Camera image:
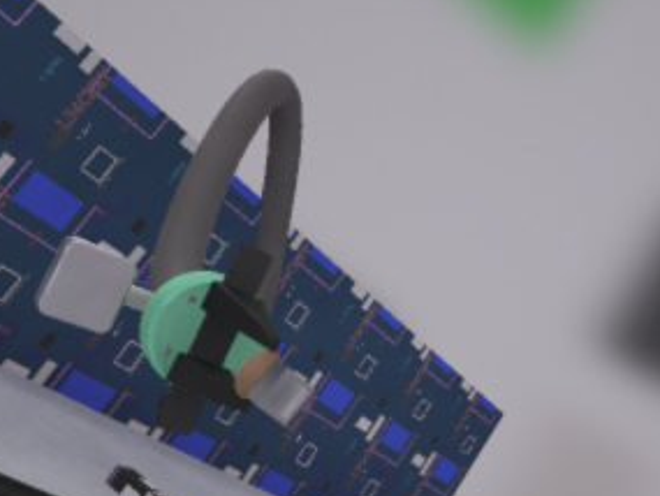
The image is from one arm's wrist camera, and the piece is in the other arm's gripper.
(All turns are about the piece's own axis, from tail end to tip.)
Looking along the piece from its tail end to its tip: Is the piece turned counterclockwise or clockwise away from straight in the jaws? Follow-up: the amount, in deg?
Counterclockwise, 16°
